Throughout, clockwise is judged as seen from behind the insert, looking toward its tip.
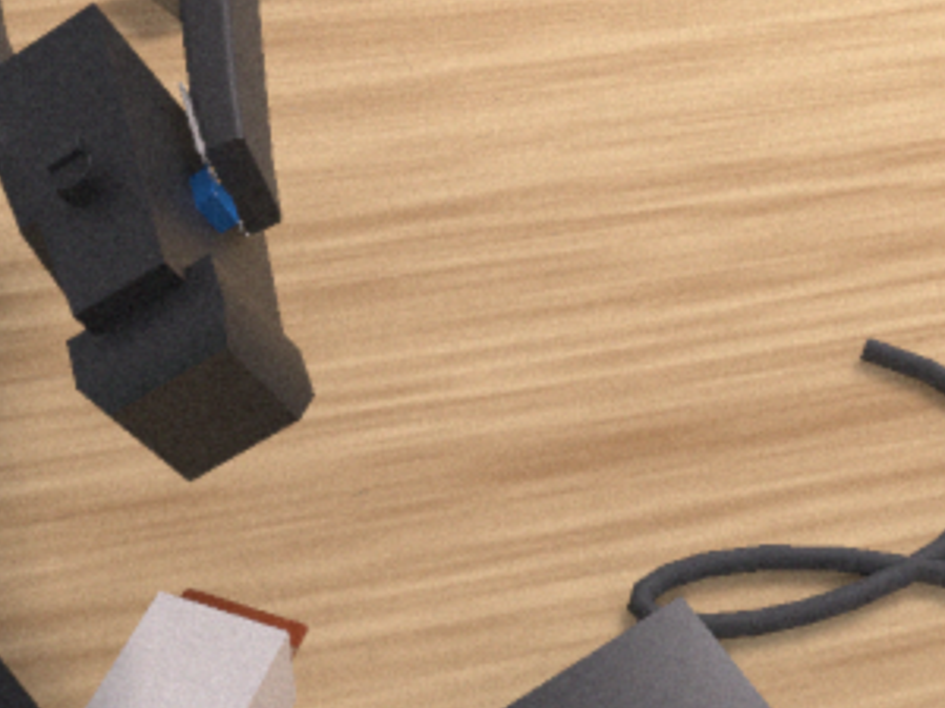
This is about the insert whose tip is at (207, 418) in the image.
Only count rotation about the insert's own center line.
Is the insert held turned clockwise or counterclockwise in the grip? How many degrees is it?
Clockwise, 11°
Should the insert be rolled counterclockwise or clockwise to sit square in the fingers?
Counterclockwise
